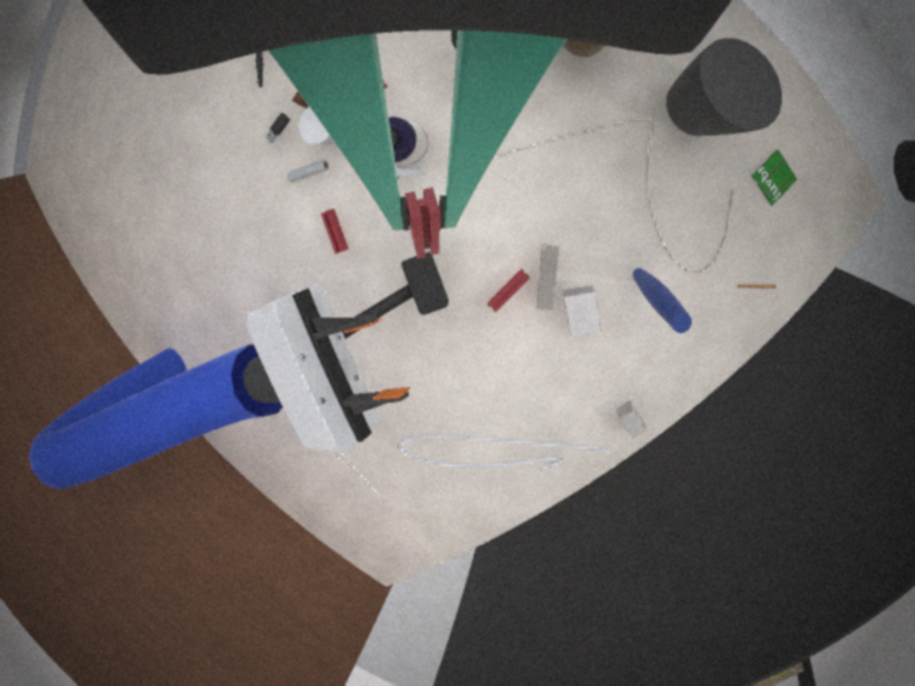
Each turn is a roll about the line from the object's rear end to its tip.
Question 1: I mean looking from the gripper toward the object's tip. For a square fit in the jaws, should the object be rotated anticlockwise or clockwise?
clockwise
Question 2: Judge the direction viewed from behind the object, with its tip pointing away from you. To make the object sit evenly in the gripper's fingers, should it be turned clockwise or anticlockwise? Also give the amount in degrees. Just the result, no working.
clockwise, 12°
